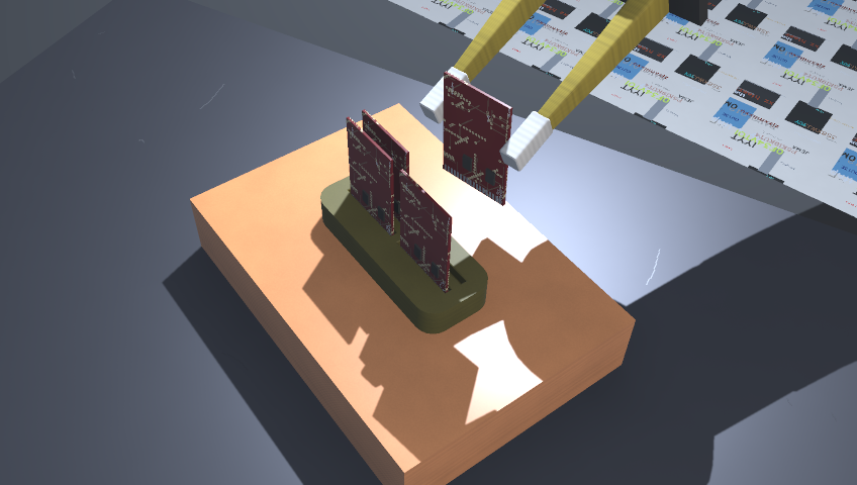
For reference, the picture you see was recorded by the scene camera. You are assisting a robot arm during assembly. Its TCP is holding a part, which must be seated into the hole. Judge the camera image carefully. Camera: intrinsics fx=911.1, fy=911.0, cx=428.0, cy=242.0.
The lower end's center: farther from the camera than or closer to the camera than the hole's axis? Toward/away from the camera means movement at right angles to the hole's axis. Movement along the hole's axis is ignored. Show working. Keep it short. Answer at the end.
Lower end at (473, 186), hole at (438, 256)
Gap along the axis ≈ 40.2 mm
Pushed straight in, it lands at (468, 243)
Its miss has a component of 15.5 px farther from the camera
Scale that way ≈ 1.51 px/mm
Offset = 15.5 / 1.51 = 10.3 mm
Answer: farther
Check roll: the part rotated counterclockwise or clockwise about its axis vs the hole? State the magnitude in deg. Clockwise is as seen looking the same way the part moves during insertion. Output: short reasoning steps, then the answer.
Across its lower end, its midline runs from (444, 168) to (504, 205)
Matched to the hole, that would run from (449, 165) to (498, 208)
So it's rolled about 10° counterclockwise
Answer: 10° counterclockwise
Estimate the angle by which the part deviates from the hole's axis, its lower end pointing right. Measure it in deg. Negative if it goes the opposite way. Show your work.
Lower end at (473, 186)
50 mm back along its center line: (476, 101)
If it were straight, that would be at (480, 103)
The difference has a component of 3.3 px left
At about 2.33 px/mm, that's 3.3 / 2.33 = 1.4 mm
Its top leans asin(1.4 / 50) = 2° that way, so its lower end points right
Answer: 2
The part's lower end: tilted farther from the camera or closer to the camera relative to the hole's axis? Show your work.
If it were straight, the part would be seen about 45° from end-on
It's seen about 47° from end-on
Its top leans 47 - 45 = 2° farther from the camera, so its lower end points closer to the camera
Answer: closer
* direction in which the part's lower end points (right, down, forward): [0.01, 0.69, 0.73]
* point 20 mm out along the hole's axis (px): (439, 229)
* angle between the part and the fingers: 68°
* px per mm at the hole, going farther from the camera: 1.5
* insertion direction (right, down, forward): [-0.02, 0.66, 0.75]
